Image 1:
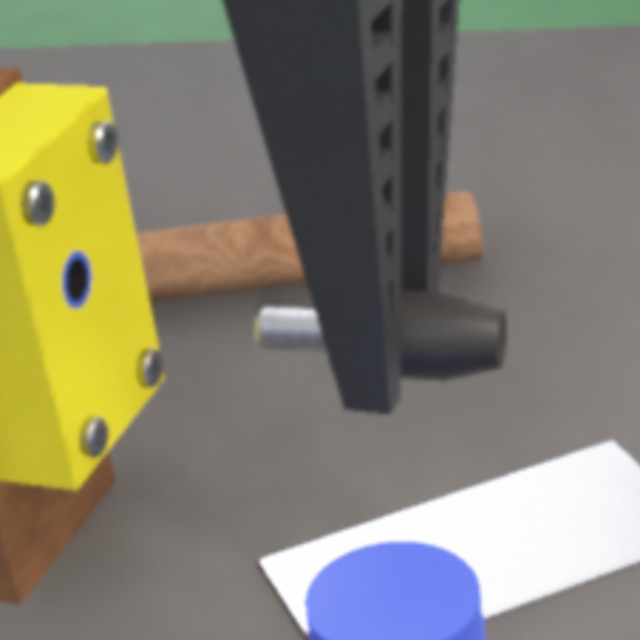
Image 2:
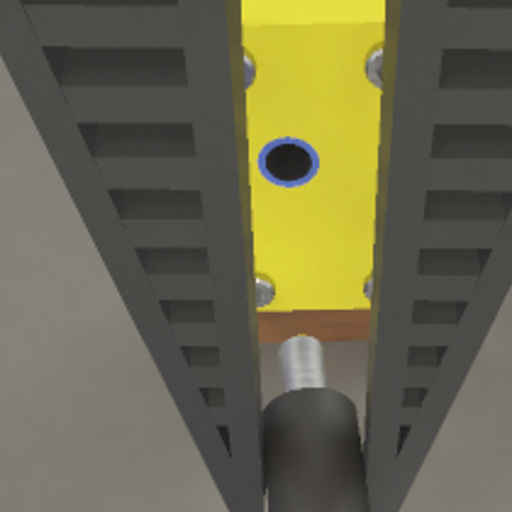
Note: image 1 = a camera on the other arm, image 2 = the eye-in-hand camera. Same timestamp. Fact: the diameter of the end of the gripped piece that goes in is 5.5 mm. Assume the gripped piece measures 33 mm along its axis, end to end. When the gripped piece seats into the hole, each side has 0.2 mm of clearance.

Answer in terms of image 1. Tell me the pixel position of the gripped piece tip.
(258, 328)
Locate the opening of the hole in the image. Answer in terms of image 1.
(76, 279)
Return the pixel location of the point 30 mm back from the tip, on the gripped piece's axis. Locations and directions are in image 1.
(481, 338)
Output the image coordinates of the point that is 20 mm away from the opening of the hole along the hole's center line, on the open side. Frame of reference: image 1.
(212, 291)
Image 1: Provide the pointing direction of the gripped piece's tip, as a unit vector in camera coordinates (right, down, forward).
[-0.97, -0.07, 0.22]
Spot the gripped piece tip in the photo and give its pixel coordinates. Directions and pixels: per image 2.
(299, 346)
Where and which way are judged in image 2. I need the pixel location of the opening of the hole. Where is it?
(288, 162)
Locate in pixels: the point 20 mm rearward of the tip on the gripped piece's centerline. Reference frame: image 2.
(316, 481)
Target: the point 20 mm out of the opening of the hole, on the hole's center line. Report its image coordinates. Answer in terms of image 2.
(287, 280)
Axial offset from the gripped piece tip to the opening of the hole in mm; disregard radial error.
25 mm
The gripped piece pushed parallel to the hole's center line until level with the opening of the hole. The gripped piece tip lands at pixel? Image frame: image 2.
(300, 198)
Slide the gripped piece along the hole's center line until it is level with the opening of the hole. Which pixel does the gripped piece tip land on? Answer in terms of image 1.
(89, 312)
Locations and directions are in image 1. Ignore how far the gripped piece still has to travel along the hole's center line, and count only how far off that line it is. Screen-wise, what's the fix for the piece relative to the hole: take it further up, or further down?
Take it further up on the screen.
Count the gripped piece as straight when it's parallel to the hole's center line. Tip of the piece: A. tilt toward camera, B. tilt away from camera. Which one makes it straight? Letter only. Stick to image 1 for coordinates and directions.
B
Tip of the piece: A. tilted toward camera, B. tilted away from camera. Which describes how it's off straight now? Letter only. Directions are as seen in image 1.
A
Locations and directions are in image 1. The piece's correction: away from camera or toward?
Toward the camera.
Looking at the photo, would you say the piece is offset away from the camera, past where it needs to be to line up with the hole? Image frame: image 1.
Yes
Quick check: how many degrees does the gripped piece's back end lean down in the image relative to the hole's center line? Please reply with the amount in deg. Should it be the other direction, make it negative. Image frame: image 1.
-2
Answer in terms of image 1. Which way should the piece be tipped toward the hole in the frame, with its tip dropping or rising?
rising
